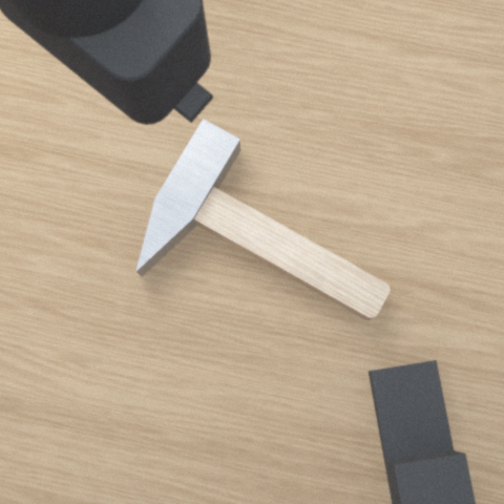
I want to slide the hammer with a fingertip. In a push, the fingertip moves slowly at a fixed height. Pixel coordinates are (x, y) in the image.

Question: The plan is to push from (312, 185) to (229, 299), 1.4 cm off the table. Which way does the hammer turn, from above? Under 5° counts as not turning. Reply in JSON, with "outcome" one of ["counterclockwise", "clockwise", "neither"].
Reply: {"outcome": "clockwise"}
